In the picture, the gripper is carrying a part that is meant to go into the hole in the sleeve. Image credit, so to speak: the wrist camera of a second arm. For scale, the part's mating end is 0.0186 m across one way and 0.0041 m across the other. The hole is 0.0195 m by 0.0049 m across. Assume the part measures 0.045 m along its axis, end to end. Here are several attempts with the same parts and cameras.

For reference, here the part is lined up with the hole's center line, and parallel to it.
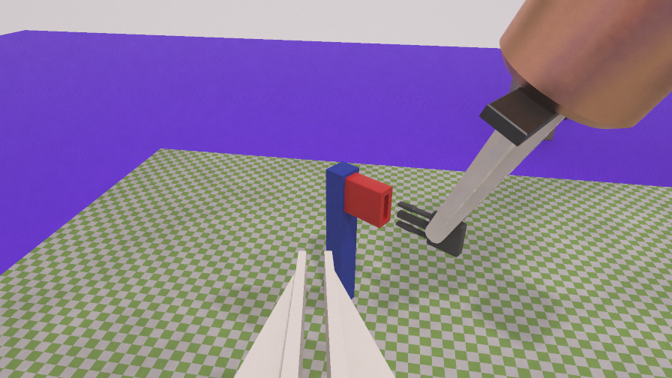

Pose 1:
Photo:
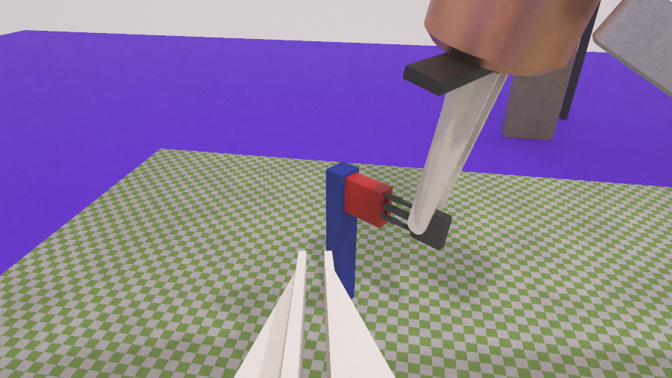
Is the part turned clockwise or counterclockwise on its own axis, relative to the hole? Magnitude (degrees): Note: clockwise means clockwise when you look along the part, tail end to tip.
Clockwise, 11°
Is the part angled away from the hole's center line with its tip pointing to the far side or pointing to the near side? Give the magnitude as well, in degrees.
Near side, 2°
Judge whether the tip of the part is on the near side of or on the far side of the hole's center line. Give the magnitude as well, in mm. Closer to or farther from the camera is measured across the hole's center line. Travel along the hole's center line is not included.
Near side, 4 mm
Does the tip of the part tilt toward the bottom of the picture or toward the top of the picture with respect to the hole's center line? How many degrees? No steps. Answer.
Up, 1°
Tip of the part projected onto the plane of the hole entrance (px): (383, 204)

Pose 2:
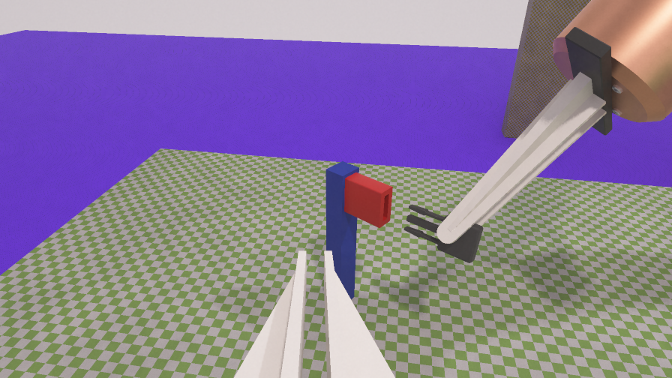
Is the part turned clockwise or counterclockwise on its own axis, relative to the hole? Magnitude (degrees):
Clockwise, 12°
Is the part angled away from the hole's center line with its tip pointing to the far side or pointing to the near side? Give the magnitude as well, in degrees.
Near side, 2°
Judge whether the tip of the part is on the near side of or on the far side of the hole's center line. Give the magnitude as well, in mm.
Near side, 7 mm
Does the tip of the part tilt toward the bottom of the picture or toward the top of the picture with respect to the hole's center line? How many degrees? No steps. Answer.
Down, 1°
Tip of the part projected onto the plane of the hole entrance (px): (381, 205)

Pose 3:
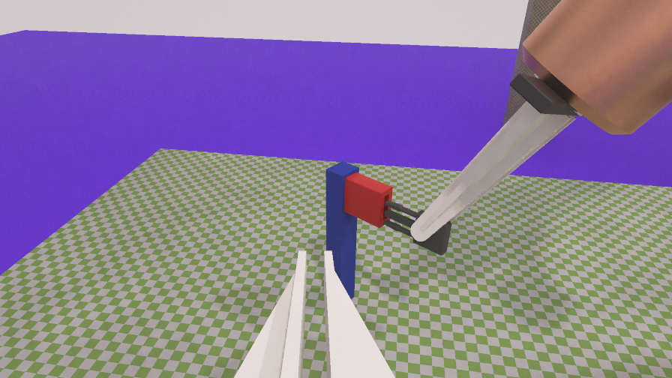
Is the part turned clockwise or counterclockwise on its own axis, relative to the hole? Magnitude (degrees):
Clockwise, 2°
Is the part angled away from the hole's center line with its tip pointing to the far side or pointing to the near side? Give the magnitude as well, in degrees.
0°
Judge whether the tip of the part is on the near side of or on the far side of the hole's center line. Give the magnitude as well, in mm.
Far side, 1 mm
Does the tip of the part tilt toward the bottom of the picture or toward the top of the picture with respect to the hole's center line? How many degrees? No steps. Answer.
0°
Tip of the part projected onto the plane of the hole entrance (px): (384, 211)

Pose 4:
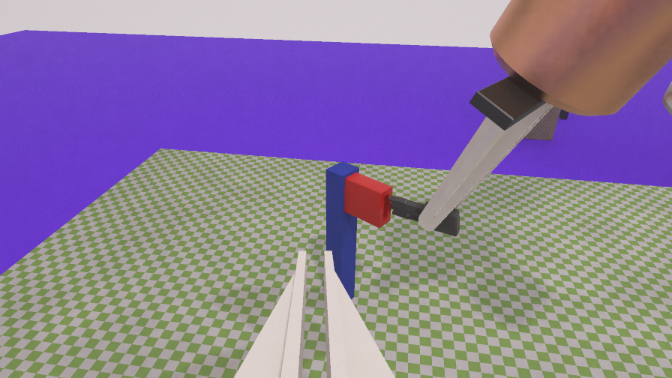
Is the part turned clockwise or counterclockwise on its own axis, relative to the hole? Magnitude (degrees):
Counterclockwise, 25°
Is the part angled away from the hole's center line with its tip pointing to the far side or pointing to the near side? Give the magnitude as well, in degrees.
Near side, 8°
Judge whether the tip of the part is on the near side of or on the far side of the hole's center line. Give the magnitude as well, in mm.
Far side, 4 mm
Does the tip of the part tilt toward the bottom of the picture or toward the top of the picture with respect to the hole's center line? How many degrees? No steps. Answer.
Down, 7°
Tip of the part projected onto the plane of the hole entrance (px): (390, 204)

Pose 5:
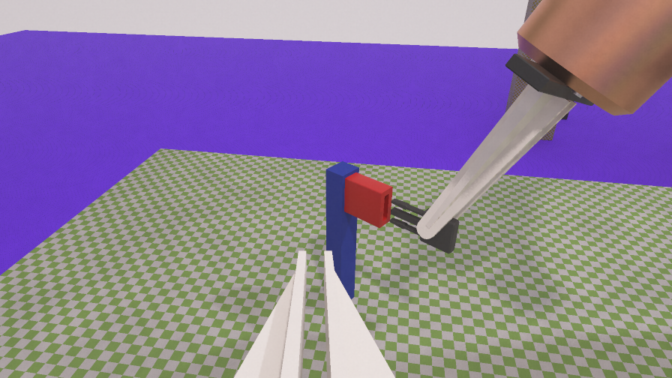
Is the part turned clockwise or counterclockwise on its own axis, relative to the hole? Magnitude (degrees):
0°
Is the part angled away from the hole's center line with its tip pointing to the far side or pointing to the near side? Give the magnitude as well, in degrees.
0°
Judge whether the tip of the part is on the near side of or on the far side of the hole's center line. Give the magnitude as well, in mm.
0 mm
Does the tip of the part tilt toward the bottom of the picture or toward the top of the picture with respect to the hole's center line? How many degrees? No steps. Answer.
0°
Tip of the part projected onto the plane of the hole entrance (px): (385, 207)

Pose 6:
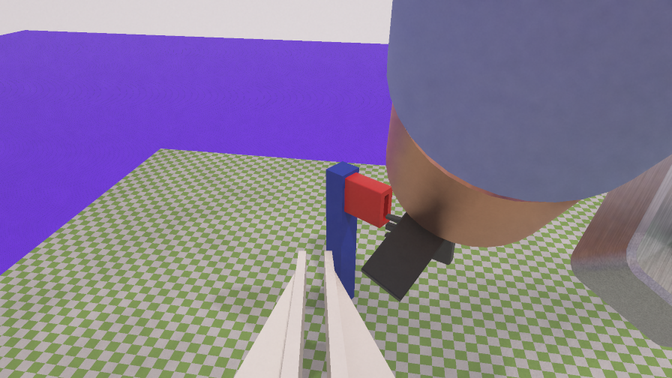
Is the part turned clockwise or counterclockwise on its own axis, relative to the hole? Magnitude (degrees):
Counterclockwise, 3°
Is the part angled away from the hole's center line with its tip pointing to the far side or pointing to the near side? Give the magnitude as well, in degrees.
Near side, 6°
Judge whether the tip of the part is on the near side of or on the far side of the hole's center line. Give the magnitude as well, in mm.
Near side, 1 mm
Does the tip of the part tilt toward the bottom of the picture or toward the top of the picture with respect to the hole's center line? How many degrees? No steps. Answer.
Down, 5°
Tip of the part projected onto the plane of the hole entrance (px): (378, 221)

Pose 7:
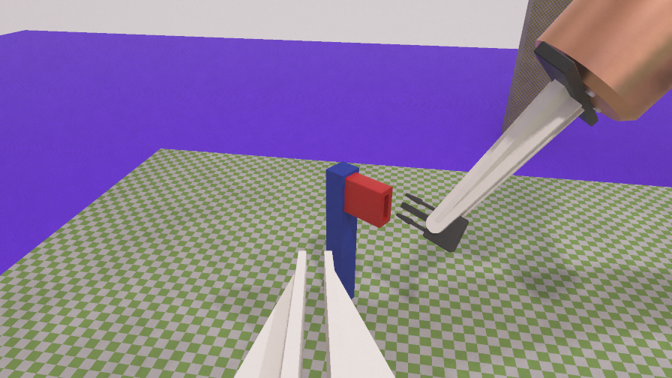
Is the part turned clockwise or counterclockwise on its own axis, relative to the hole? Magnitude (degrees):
Clockwise, 28°
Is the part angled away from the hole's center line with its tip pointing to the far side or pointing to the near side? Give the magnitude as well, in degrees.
Far side, 2°
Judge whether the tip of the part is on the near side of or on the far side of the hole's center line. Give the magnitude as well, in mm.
Far side, 9 mm
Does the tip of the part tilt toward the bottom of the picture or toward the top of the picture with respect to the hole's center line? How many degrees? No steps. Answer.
Up, 6°
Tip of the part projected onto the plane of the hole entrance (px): (395, 201)
